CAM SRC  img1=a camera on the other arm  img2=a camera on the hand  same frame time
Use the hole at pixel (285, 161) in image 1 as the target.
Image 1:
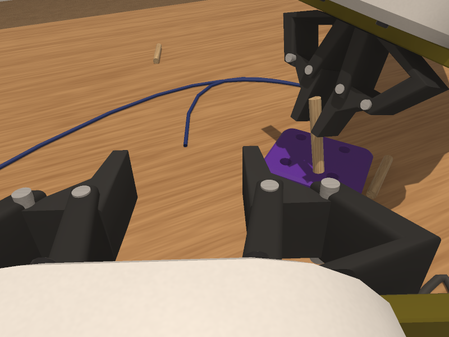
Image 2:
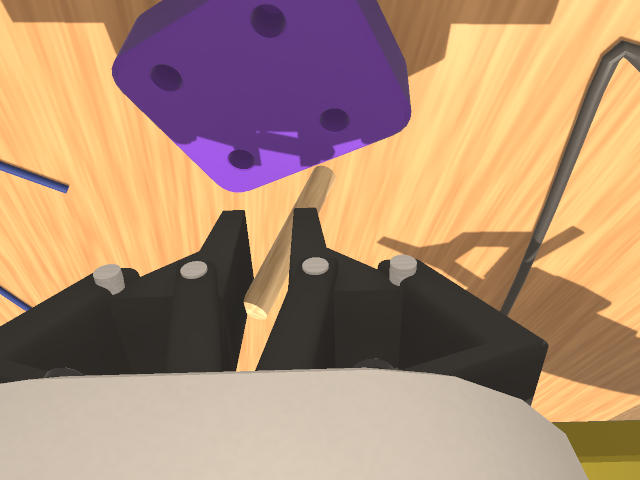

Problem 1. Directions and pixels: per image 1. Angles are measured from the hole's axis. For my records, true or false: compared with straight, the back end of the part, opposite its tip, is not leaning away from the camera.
False
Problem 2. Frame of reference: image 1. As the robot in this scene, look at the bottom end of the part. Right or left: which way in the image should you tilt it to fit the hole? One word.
left
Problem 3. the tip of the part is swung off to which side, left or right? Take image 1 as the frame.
right
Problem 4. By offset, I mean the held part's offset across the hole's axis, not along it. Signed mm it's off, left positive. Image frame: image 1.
-20 mm
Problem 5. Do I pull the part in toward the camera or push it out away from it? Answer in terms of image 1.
Push it out away from the camera, 13 mm.
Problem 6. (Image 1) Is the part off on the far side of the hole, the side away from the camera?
No
